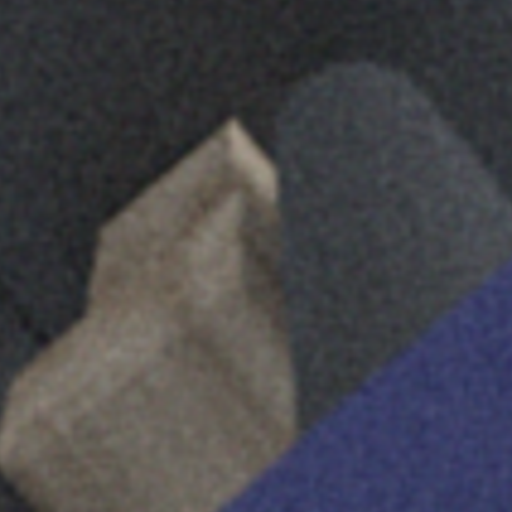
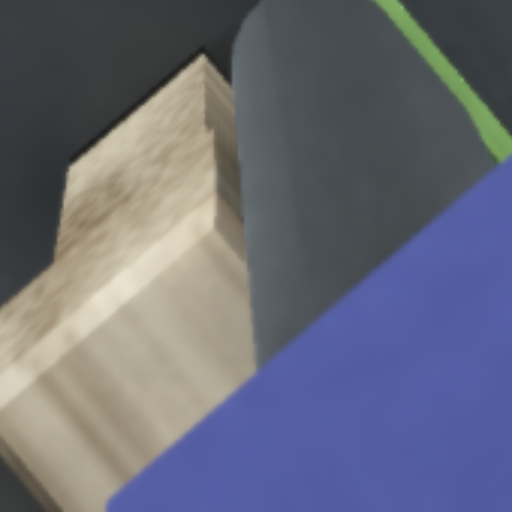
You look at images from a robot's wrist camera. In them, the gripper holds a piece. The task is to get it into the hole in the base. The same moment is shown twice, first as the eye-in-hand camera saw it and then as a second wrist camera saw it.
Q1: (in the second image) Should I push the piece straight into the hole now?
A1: Yes. It's lined up and straight, so slide it straight in.
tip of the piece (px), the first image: (221, 240)
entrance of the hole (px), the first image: (221, 232)
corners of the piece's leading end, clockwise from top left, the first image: (102, 230), (232, 120), (340, 251), (211, 361)
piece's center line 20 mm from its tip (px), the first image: (221, 343)
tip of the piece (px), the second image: (192, 178)
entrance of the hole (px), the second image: (191, 170)
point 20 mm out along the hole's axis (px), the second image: (193, 276)
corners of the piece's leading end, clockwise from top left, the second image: (69, 167), (203, 54), (315, 189), (181, 303)
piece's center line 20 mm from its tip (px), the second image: (193, 286)
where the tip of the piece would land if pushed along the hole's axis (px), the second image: (192, 170)
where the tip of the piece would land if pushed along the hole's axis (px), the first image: (221, 232)
